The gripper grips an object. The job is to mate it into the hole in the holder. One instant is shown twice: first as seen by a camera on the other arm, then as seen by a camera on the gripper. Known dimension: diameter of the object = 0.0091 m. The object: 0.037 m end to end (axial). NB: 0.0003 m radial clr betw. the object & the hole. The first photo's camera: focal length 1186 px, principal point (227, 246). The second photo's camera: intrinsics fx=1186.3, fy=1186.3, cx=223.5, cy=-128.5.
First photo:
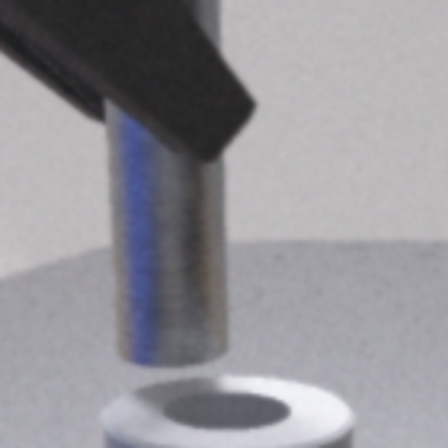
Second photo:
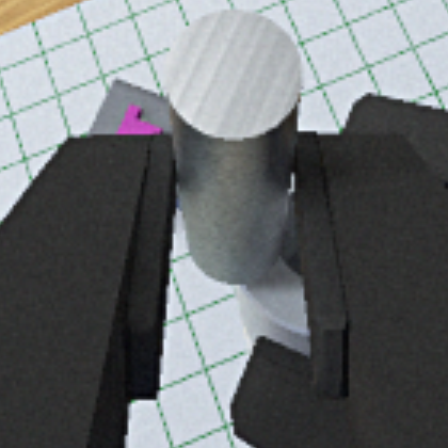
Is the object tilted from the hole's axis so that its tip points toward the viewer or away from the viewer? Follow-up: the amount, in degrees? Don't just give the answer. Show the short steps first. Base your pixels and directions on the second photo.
Tip at (235, 234)
30 mm back along its center line: (233, 112)
If it were straight, that would be at (208, 92)
The difference has a component of 22.6 px toward the viewer
At about 13.01 px/mm, that's 22.6 / 13.01 = 1.7 mm
Its back end leans asin(1.7 / 30) = 3° that way, so its tip points away from the viewer
Final answer: away, 3°
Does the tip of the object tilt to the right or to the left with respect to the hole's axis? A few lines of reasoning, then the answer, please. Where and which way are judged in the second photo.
Tip at (235, 234)
30 mm back along its center line: (233, 112)
If it were straight, that would be at (208, 92)
The difference has a component of 24.0 px to the right
At about 14.09 px/mm, that's 24.0 / 14.09 = 1.7 mm
Its back end leans asin(1.7 / 30) = 3° that way, so its tip points to the left
Final answer: left
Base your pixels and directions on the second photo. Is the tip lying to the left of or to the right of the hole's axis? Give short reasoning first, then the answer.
Tip at (235, 234), hole at (325, 231)
Gap along the axis ≈ 2.9 mm
Pushed straight in, it lands at (237, 244)
Its miss has a component of 89.3 px to the left
Scale that way ≈ 10.66 px/mm
Offset = 89.3 / 10.66 = 8.4 mm
Final answer: left
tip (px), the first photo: (173, 348)
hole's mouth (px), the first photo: (227, 410)
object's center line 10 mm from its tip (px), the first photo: (168, 228)
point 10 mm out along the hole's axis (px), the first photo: (227, 279)
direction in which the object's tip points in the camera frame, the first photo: [0.02, 0.97, 0.24]
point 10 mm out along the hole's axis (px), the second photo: (325, 192)
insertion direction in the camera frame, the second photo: [0.07, 0.58, 0.81]
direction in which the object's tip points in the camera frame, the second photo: [0.01, 0.54, 0.84]
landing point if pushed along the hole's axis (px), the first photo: (173, 383)
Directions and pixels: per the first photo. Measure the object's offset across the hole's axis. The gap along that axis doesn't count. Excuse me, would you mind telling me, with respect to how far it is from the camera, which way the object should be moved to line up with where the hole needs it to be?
Nearer the camera
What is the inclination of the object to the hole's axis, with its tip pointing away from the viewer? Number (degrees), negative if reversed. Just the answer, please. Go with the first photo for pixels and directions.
4
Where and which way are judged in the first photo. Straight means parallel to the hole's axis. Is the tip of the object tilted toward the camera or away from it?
away
